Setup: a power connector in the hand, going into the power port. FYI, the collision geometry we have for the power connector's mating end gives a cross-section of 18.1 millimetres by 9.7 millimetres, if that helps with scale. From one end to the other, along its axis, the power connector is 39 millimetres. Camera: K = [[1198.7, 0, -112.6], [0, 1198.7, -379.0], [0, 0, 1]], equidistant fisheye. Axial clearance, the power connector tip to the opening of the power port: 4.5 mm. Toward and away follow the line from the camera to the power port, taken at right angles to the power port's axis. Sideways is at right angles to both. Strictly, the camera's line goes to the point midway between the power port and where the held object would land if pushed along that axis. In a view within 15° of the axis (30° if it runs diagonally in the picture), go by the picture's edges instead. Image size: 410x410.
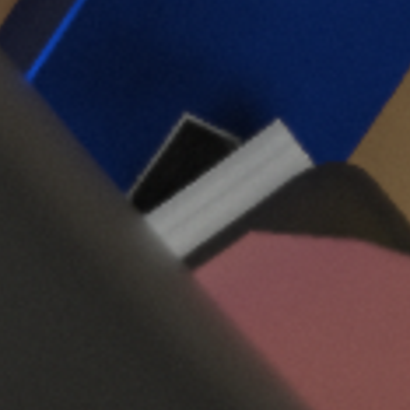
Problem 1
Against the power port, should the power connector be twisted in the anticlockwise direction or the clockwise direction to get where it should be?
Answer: anticlockwise
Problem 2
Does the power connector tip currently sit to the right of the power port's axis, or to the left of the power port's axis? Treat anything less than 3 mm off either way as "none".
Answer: Right
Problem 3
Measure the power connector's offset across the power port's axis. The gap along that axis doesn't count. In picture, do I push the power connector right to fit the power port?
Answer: No
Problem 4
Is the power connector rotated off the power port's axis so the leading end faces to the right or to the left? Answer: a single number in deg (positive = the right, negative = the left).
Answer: 2
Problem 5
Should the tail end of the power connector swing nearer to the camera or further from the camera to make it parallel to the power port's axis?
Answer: Further
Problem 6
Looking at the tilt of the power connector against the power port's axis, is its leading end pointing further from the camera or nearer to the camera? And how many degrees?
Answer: Further, 4 deg
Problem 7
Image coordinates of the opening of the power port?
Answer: (174, 211)
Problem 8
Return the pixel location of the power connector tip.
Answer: (228, 206)
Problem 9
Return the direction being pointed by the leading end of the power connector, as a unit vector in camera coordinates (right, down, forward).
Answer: [0.02, 0.01, 1.00]
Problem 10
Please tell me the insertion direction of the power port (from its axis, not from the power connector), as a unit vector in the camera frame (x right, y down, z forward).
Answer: [-0.04, -0.03, 1.00]
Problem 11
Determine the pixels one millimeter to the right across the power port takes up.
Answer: 10.0
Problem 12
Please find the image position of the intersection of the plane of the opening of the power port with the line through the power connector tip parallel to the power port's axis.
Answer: (215, 185)
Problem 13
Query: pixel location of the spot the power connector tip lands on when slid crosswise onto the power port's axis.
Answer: (185, 233)
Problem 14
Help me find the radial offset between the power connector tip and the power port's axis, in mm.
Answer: 4.9 mm
